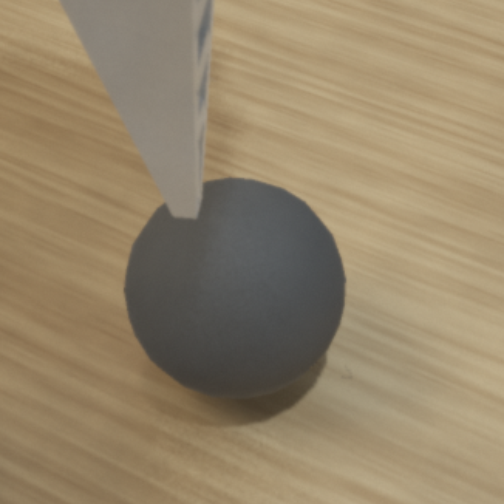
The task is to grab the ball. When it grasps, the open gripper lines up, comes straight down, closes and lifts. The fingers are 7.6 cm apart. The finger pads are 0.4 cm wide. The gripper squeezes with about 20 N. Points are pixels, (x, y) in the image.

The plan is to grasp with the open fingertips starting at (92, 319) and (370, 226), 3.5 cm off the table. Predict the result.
It's held firmly, and lifts cleanly.
